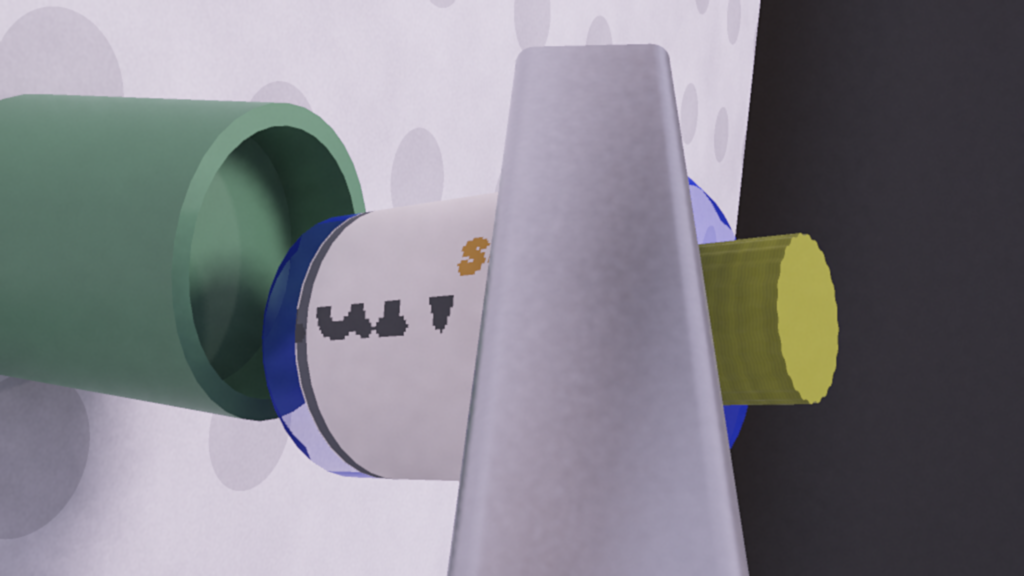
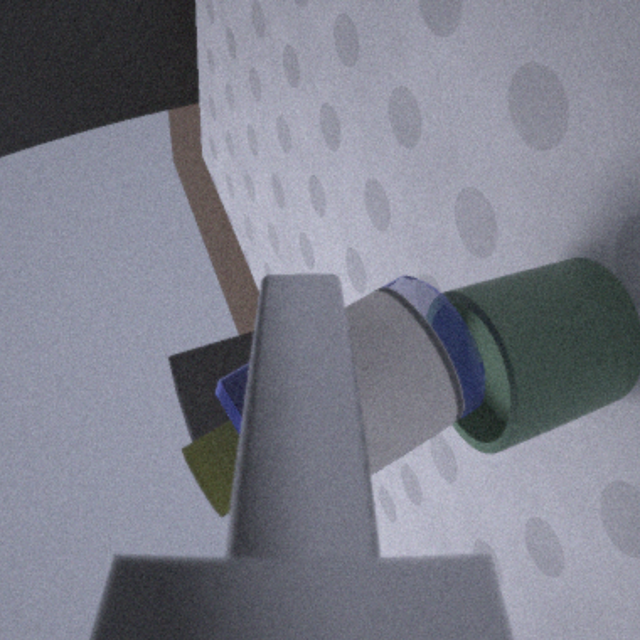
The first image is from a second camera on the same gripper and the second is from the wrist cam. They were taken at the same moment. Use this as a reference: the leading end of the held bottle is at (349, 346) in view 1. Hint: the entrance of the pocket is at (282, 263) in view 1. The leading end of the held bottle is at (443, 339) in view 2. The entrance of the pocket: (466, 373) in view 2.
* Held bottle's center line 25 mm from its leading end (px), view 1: (506, 336)
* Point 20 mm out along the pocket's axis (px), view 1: (419, 278)
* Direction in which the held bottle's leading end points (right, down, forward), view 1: [-0.82, 0.07, 0.57]
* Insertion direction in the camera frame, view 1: [-0.90, -0.10, 0.42]
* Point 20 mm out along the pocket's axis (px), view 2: (394, 398)
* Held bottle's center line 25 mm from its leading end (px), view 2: (350, 395)
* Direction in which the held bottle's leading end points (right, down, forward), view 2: [0.86, -0.50, 0.06]
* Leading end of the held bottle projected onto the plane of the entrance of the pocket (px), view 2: (469, 331)
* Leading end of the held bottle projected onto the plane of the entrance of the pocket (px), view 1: (304, 339)
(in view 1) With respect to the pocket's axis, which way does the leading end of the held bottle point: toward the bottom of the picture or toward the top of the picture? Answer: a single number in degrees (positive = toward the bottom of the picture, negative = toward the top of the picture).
9
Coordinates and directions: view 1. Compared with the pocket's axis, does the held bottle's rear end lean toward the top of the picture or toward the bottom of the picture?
Up
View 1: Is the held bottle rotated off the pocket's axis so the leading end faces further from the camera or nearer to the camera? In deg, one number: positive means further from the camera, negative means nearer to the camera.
11
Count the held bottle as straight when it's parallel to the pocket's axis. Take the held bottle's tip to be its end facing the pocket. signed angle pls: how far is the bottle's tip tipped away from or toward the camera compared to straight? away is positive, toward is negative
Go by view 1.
+11°
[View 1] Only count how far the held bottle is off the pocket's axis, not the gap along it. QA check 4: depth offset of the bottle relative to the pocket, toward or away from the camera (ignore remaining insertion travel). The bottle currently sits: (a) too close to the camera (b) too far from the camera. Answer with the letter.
b
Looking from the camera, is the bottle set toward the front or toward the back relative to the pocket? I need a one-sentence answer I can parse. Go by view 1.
It is set toward the back.
